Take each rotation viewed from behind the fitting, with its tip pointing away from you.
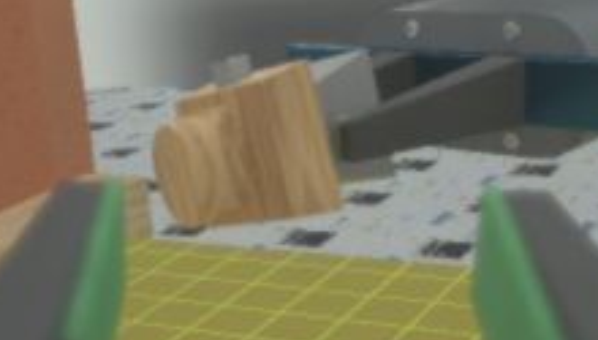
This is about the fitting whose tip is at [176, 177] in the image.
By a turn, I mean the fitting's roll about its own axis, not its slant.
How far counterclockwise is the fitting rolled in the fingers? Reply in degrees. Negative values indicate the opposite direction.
-13
